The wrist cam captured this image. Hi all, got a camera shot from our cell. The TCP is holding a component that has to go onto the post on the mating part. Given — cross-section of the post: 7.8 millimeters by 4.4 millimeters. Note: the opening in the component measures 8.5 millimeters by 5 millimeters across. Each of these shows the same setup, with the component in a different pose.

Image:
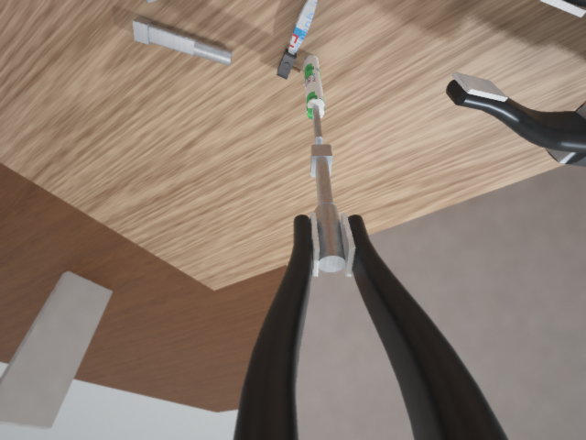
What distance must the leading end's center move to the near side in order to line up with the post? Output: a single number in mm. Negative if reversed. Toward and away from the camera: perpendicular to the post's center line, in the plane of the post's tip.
0
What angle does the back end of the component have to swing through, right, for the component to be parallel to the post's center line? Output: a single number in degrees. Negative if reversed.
0
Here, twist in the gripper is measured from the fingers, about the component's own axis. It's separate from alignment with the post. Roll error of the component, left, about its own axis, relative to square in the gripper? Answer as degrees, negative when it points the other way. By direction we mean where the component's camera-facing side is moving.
0
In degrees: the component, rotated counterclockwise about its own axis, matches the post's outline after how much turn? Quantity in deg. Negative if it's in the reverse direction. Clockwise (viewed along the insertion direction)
0
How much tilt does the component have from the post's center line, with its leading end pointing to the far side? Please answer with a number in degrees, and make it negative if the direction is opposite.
0

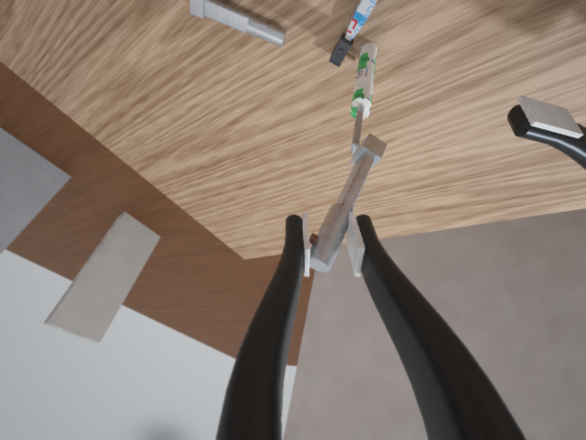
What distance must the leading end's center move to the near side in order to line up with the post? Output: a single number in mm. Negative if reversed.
-7
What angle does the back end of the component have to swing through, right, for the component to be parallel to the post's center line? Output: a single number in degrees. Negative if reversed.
14
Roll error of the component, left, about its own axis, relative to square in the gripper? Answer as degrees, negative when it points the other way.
-19
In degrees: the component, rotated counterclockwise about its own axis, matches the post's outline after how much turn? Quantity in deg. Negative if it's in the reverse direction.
22
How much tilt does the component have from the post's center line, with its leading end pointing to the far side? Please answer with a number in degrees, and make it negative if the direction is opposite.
-5

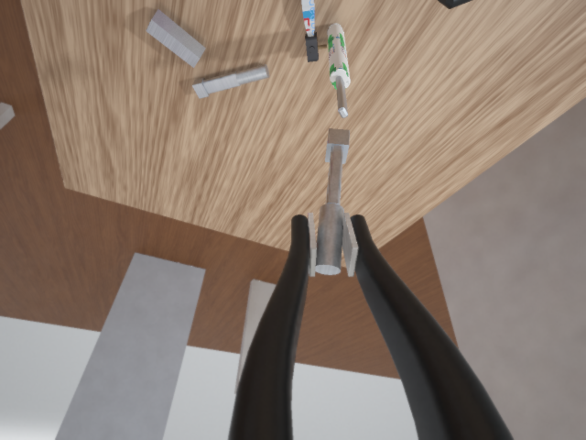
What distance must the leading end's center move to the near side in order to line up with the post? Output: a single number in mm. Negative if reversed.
-7
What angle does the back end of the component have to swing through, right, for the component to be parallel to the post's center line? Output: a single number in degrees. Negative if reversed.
6
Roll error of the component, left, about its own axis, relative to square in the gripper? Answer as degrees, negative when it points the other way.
1
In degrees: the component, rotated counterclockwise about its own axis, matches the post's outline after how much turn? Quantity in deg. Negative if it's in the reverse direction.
33
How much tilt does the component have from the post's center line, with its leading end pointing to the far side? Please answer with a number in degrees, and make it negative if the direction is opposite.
-7

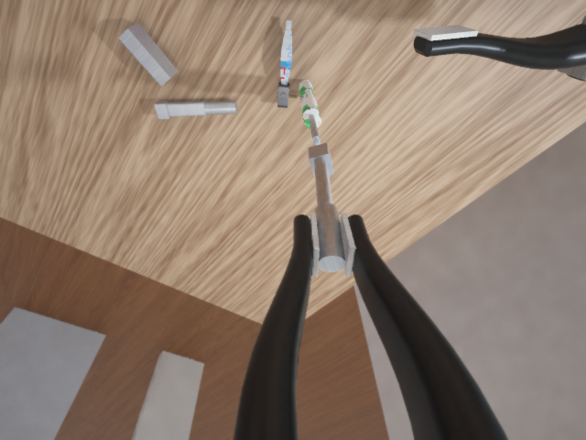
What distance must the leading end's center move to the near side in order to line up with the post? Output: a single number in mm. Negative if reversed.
-2
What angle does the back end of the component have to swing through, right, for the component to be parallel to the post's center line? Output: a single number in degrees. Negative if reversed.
4
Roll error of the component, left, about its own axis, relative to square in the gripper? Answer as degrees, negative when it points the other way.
17
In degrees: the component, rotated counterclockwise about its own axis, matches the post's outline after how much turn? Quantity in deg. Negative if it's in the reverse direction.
1
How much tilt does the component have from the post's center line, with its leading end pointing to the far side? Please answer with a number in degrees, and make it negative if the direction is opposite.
-8

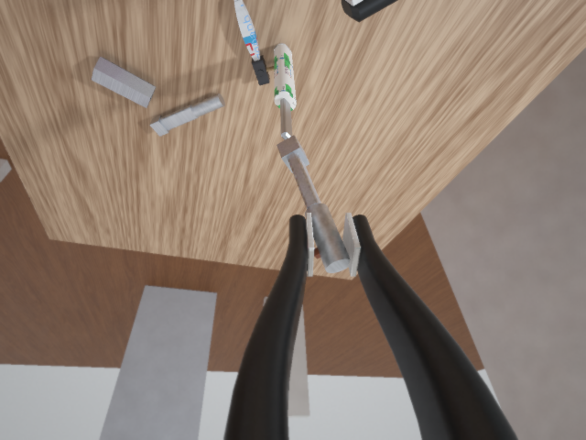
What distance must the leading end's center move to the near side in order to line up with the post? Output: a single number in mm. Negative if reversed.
-4
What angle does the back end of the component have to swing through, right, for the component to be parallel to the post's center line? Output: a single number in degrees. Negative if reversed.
-13
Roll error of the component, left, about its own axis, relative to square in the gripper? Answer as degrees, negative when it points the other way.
24
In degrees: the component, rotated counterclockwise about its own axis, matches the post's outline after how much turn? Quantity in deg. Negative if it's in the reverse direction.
14
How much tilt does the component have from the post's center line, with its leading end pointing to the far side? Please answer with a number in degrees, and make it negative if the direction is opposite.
-5

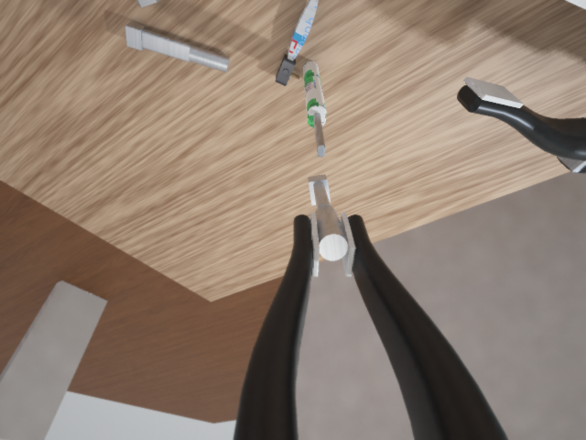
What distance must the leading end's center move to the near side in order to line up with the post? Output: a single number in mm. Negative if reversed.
22
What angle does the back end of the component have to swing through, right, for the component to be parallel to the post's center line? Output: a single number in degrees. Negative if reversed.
-3
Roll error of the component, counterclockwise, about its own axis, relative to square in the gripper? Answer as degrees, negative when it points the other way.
9
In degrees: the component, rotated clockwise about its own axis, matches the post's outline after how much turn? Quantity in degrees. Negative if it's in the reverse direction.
9
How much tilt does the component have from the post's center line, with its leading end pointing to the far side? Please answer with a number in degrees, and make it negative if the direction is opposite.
22

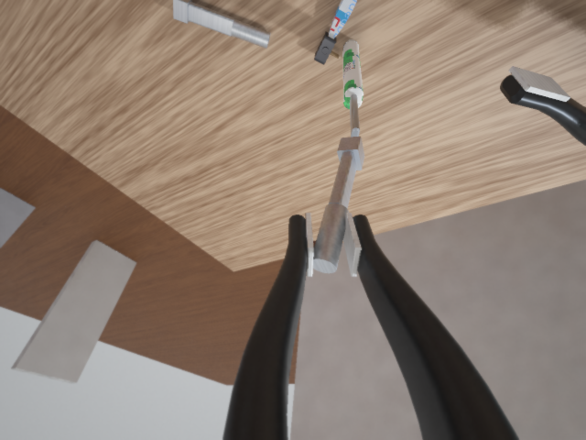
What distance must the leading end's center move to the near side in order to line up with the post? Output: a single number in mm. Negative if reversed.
-1
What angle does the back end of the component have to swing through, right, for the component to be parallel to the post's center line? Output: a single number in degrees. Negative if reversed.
11
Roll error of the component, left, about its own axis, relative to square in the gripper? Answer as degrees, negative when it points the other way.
19
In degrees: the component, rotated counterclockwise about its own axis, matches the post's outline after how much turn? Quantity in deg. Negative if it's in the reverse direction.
-18
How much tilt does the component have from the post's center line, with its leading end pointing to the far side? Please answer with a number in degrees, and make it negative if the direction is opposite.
-3

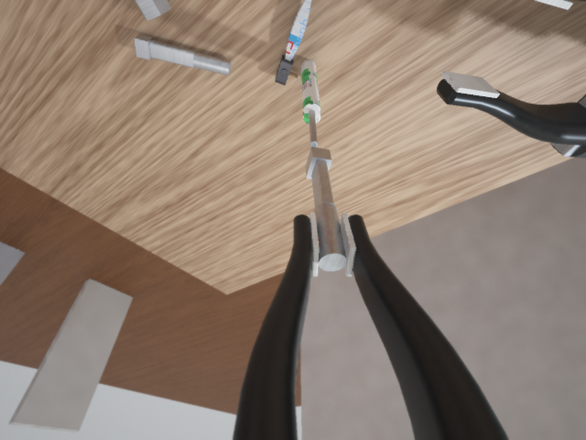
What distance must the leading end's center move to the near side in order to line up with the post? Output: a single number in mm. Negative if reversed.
-1
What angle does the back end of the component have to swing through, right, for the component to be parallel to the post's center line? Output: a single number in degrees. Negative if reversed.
-2
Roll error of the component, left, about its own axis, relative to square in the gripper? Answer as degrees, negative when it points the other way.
-12
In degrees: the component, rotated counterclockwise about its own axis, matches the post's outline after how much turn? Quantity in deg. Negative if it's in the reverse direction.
16
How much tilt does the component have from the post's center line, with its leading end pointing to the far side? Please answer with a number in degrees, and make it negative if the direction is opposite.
2
